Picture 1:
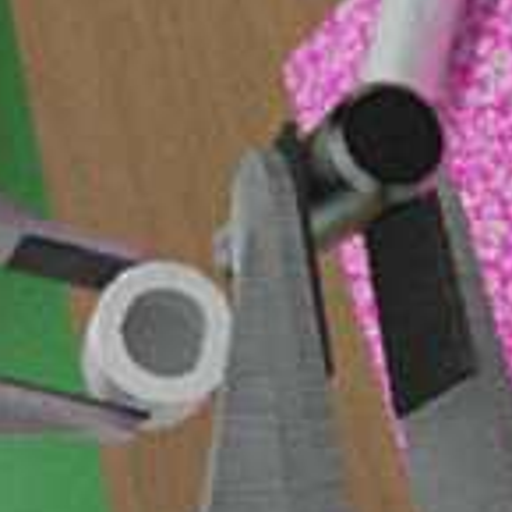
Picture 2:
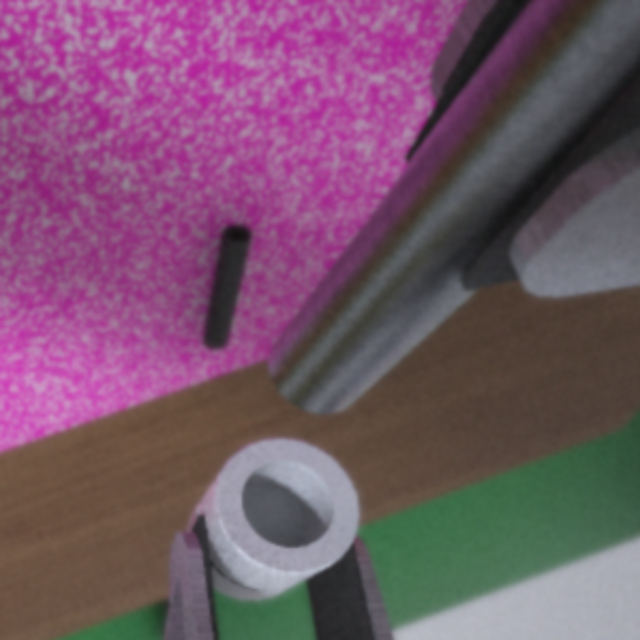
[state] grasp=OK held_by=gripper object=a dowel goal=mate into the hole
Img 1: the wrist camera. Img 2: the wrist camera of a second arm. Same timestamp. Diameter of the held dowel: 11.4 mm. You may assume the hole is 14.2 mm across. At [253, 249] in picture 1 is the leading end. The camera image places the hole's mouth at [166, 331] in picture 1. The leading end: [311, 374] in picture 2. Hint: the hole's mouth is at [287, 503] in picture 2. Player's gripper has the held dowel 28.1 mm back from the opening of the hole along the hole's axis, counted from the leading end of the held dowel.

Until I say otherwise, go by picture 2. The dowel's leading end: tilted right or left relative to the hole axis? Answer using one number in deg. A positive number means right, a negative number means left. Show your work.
Leading end at [311, 374]
30 mm back along its center line: [494, 172]
If it were straight, that would be at [458, 180]
The difference has a component of 39.2 px right
At about 13.18 px/mm, that's 39.2 / 13.18 = 3.0 mm
Its tail end leans asin(3.0 / 30) = 6° that way, so its leading end points left
=> -6

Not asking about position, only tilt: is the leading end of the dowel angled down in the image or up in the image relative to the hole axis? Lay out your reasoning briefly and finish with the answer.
Leading end at [311, 374]
30 mm back along its center line: [494, 172]
If it were straight, that would be at [458, 180]
The difference has a component of 9.2 px up in the image
At about 10.95 px/mm, that's 9.2 / 10.95 = 0.8 mm
Its tail end leans asin(0.8 / 30) = 2° that way, so its leading end points down in the image
=> Down

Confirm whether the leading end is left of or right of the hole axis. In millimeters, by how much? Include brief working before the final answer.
Leading end at [311, 374], hole at [287, 503]
Gap along the axis ≈ 28.1 mm
Pushed straight in, it lands at [244, 462]
Its miss has a component of 38.9 px left
Scale that way ≈ 6.44 px/mm
Offset = 38.9 / 6.44 = 6.0 mm
=> Left, 6.0 mm

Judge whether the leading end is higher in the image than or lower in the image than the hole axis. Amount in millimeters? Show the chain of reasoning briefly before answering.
Leading end at [311, 374], hole at [287, 503]
Gap along the axis ≈ 28.1 mm
Pushed straight in, it lands at [244, 462]
Its miss has a component of 41.3 px up in the image
Scale that way ≈ 6.1 px/mm
Offset = 41.3 / 6.1 = 6.8 mm
=> Higher, 6.8 mm
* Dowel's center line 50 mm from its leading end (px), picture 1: [382, 145]
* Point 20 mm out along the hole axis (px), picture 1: [187, 299]
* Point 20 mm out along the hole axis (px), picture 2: [341, 454]
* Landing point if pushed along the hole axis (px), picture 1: [213, 302]
